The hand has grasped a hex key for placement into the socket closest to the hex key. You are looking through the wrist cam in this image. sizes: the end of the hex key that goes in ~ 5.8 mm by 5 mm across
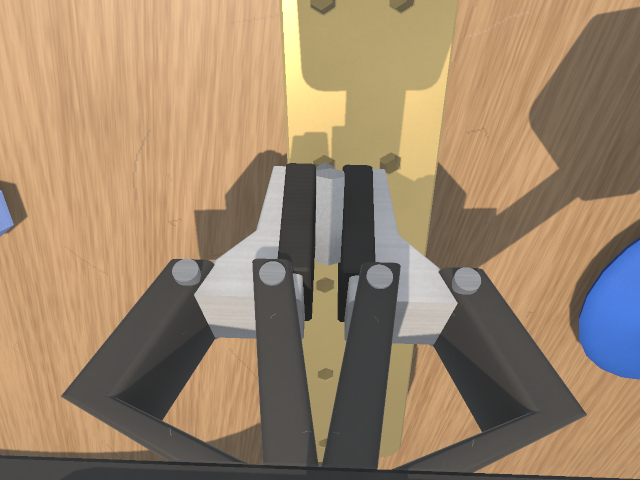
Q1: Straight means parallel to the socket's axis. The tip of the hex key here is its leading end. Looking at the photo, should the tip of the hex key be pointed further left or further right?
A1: It should be pointed further left.
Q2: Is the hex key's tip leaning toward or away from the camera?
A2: It's leaning away from the camera.
